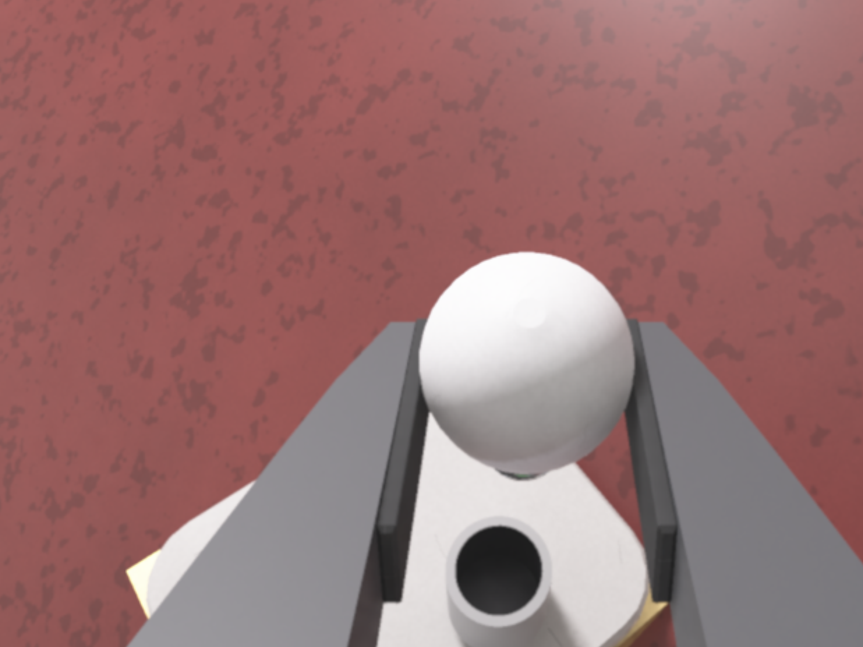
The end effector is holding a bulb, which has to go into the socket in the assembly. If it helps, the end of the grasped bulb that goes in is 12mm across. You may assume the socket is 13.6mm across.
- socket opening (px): (498,569)
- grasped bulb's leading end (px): (522,439)
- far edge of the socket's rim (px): (501,525)
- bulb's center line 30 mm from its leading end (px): (527,348)
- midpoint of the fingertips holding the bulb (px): (527,348)
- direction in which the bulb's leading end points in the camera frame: [-0.02, 0.60, 0.80]
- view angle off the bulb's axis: 19°
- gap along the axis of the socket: 27.8 mm
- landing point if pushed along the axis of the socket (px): (517,523)
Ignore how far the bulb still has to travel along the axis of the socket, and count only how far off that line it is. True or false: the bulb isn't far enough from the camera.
False
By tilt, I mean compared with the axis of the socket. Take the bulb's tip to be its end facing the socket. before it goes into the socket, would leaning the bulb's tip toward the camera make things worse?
no
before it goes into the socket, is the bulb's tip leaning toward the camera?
no
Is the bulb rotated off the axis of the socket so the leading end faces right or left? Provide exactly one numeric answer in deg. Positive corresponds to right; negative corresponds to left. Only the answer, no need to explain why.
0
